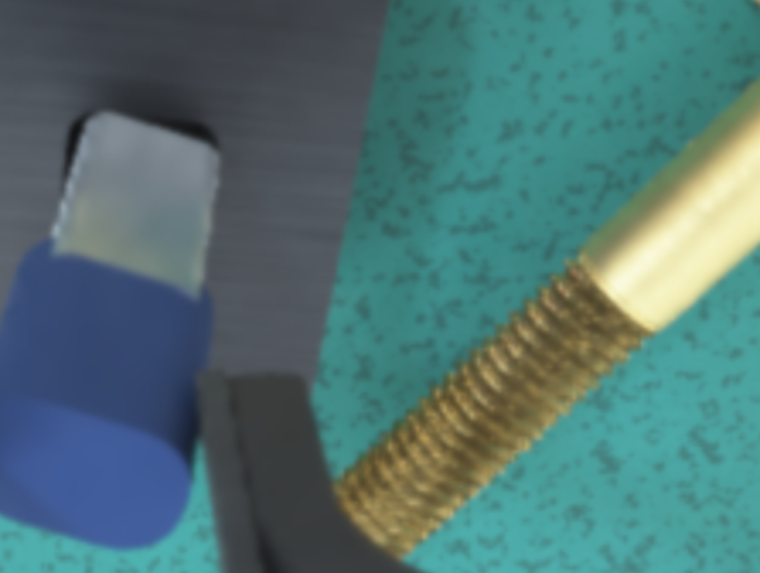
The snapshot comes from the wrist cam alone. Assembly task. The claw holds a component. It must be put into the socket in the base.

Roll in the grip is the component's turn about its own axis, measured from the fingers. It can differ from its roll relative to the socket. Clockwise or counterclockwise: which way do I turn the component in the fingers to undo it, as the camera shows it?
counterclockwise

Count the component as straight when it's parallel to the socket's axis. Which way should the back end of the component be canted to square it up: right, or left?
It should be canted right.

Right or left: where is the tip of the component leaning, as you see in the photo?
right

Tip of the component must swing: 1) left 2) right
1

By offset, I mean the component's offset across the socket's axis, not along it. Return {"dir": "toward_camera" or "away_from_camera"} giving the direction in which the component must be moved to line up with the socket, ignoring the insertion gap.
{"dir": "away_from_camera"}

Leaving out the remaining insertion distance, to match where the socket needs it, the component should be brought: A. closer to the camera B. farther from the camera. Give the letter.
B

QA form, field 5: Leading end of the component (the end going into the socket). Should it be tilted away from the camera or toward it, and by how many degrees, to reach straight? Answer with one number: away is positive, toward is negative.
5°

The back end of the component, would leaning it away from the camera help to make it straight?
No

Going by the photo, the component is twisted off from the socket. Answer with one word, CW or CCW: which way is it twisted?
CW

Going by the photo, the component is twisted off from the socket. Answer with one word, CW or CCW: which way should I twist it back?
CCW

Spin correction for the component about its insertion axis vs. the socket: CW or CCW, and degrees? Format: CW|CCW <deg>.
CCW 11
